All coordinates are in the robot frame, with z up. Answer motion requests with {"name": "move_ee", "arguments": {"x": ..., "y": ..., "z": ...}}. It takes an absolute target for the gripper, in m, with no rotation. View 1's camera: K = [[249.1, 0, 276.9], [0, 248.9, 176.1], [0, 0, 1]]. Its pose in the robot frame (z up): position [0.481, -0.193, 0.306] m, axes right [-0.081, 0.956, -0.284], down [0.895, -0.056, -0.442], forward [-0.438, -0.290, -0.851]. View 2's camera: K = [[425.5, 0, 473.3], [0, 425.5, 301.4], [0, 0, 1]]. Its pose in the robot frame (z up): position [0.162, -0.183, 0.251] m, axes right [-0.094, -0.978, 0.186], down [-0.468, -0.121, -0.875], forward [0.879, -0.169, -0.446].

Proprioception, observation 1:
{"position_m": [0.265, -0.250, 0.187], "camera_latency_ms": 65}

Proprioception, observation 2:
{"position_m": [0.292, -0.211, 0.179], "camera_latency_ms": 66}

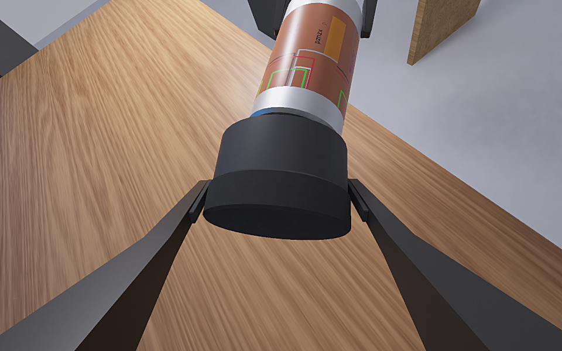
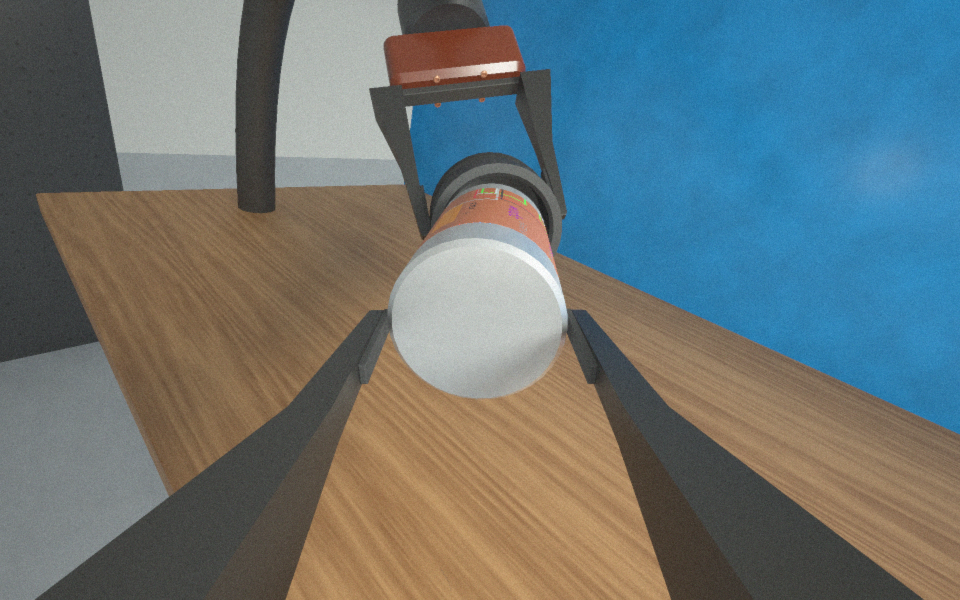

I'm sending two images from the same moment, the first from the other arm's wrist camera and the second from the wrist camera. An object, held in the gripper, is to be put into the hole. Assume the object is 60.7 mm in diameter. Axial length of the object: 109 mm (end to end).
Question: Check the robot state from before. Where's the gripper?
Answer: [0.292, -0.211, 0.179]
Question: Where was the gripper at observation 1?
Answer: [0.265, -0.250, 0.187]
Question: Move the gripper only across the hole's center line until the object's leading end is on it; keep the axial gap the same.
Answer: {"name": "move_ee", "arguments": {"x": 0.292, "y": -0.215, "z": 0.180}}
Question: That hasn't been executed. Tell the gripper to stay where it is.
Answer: {"name": "move_ee", "arguments": {"x": 0.292, "y": -0.211, "z": 0.179}}
